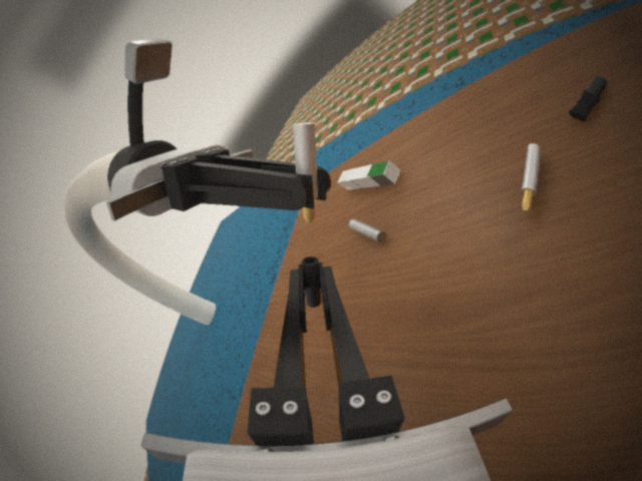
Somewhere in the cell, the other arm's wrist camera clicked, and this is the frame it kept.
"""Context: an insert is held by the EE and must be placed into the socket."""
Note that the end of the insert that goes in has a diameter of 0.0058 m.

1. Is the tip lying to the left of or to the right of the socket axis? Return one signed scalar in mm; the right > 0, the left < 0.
1.5
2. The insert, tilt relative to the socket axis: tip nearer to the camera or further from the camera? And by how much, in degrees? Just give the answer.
0.6° further
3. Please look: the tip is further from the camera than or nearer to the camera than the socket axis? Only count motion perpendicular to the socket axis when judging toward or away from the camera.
nearer
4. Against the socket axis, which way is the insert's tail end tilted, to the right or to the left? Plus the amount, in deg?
0.7° right
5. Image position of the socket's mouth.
[310, 260]
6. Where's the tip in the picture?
[309, 221]
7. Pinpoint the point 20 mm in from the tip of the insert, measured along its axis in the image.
[307, 182]
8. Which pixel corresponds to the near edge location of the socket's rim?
[310, 263]
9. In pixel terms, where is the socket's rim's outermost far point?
[309, 257]
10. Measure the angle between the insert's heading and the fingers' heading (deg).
90.9
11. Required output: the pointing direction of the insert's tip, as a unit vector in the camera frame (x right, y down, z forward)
[0.04, 0.88, 0.48]
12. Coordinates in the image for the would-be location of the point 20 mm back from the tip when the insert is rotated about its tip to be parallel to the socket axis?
[306, 182]
